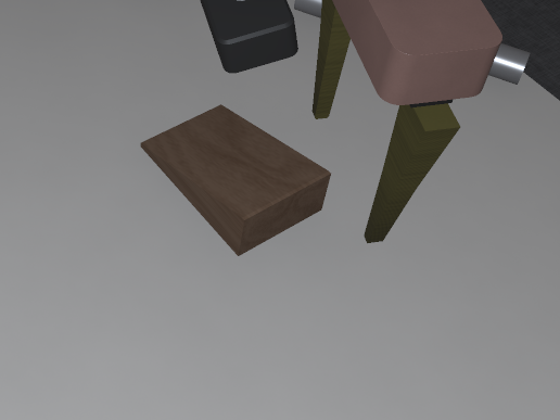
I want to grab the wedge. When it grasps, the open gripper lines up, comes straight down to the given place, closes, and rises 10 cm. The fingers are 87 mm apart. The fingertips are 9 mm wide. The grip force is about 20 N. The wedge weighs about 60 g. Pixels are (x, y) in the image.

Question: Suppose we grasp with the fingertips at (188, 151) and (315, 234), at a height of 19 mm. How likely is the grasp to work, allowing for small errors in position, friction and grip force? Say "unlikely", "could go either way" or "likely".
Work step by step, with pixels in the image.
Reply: Way in: clear.
The fingers overlap it by 13 mm from their tips.
They meet a corner or a slope.
That's too steep for friction to hold.
Answer: unlikely
